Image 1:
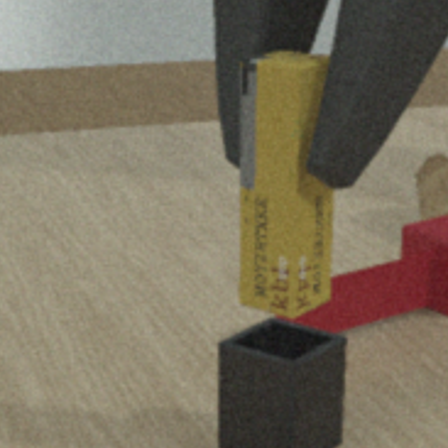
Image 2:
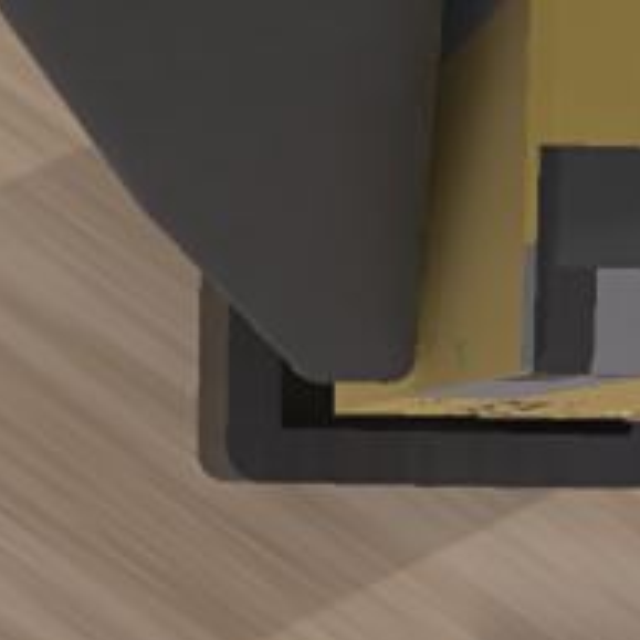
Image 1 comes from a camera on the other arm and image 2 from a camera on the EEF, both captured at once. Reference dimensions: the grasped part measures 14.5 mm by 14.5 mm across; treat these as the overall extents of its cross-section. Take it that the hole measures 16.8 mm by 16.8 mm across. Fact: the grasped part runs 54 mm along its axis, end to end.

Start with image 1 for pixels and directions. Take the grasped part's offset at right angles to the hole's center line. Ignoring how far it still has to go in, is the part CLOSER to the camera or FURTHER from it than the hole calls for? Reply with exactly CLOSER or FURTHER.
CLOSER
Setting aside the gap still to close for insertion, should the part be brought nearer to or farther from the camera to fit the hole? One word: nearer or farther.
farther
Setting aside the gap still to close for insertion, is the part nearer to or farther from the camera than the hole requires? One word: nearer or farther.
nearer
